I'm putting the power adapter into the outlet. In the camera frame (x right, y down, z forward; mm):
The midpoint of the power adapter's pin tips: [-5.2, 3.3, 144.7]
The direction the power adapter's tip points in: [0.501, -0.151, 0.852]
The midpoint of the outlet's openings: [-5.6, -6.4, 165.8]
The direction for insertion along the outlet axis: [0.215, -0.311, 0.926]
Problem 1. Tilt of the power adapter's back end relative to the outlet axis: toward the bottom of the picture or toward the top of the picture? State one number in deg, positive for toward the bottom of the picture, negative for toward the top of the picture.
-7

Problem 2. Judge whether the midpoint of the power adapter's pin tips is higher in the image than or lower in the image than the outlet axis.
lower

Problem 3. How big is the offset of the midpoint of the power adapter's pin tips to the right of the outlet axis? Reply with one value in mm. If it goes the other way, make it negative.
5.4

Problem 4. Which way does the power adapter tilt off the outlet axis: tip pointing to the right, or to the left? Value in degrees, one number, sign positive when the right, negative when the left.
18
